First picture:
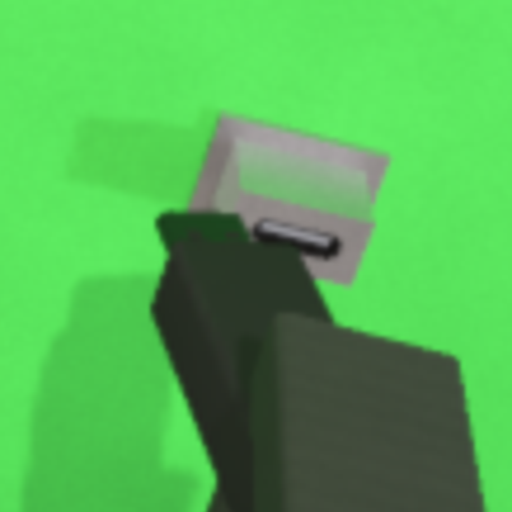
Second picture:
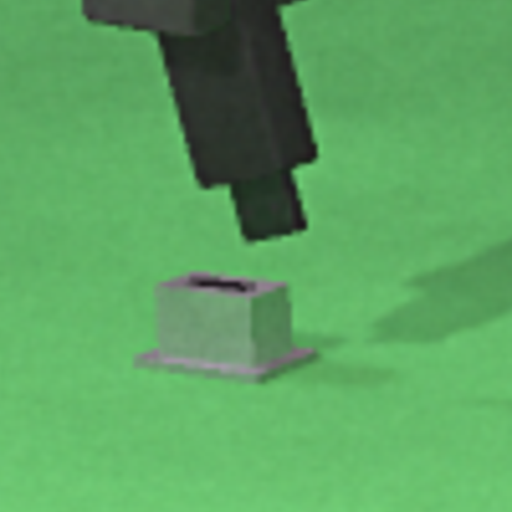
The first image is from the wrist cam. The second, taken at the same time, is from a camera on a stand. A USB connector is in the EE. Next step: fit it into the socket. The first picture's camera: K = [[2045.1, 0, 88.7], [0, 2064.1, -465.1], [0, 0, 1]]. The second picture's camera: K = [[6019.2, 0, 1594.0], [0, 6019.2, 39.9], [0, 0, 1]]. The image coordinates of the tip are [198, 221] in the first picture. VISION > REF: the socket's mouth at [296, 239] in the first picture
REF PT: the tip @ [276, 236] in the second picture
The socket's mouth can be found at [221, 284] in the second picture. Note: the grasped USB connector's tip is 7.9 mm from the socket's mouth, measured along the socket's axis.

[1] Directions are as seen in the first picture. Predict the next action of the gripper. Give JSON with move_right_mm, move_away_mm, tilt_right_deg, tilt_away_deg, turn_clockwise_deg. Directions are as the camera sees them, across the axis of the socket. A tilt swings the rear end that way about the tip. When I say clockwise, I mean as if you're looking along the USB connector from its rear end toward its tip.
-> {"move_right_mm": 8.6, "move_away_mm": 8.9, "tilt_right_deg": -14, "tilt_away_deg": -6, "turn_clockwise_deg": 1}

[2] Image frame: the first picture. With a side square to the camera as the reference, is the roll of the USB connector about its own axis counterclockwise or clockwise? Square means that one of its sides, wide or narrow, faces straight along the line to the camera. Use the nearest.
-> clockwise
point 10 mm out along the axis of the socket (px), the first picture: [307, 312]
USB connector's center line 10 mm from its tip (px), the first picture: [234, 301]
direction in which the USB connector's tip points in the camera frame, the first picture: [-0.25, -0.37, 0.90]
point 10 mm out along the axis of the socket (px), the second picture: [217, 197]
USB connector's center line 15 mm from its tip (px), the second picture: [240, 104]
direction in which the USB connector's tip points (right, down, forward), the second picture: [0.24, 0.97, 0.11]
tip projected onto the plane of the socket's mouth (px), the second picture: [279, 306]
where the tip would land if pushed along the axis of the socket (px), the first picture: [193, 166]
